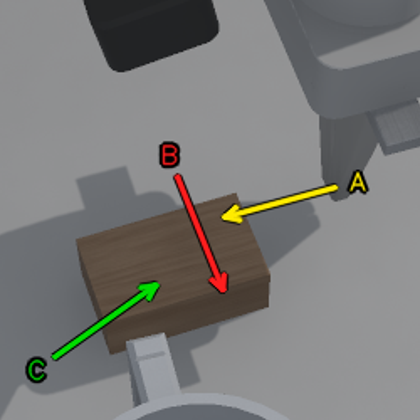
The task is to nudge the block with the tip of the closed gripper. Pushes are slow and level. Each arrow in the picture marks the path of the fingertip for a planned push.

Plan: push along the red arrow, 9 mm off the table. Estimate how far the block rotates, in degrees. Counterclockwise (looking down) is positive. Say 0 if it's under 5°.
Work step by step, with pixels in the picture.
The push goes from (177, 176) to (223, 289).
In the picture, it goes mostly down.
The center of mass is at (173, 273).
The push's line passes right of the center of mass.
Pushing down, right of the center of mass, turns it clockwise.
Answer: -51
